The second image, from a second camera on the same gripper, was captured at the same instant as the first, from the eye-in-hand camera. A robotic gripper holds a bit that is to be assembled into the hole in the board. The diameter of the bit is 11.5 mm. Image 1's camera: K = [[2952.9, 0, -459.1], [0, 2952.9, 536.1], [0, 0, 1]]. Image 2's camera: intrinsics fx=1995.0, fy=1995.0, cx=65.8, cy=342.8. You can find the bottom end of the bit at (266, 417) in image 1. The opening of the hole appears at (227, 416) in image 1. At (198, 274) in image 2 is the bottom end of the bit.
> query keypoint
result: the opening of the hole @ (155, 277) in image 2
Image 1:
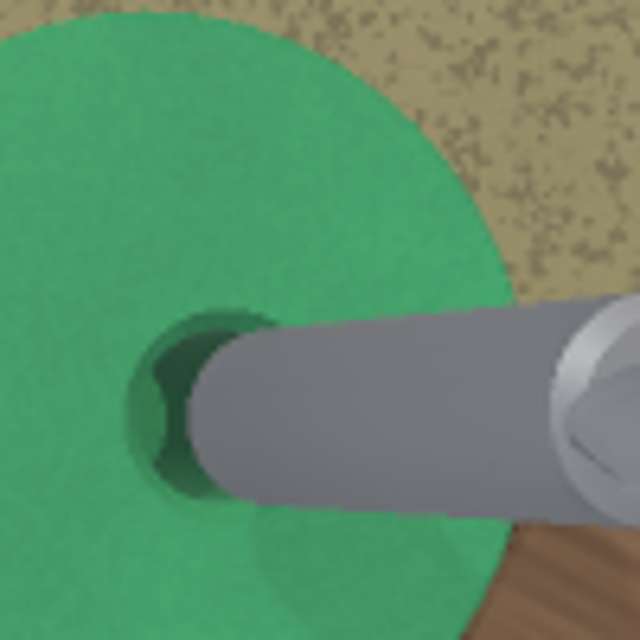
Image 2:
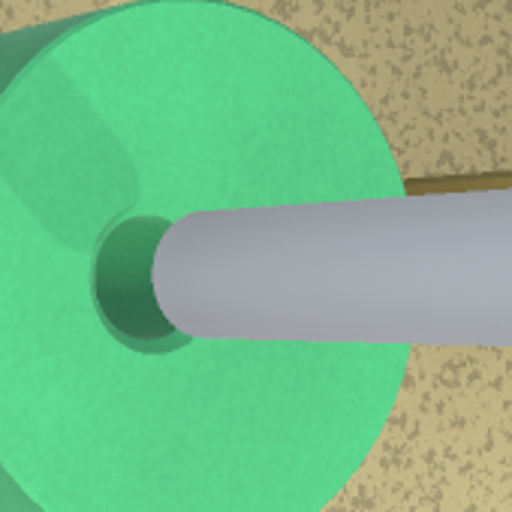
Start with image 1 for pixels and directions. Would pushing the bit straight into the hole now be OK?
Yes. It's lined up and straight, so guide it straight in.
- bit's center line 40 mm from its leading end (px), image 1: (552, 412)
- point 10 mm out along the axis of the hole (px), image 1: (282, 415)
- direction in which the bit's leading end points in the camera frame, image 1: [-0.13, -0.03, 0.99]
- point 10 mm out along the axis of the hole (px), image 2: (216, 275)
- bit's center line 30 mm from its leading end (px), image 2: (415, 269)
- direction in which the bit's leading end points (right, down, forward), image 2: [-0.50, -0.02, 0.86]
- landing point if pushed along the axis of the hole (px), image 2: (155, 275)
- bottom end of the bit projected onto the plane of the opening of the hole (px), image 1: (227, 418)

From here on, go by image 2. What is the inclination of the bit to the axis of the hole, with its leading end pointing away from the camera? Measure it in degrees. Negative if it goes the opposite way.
0
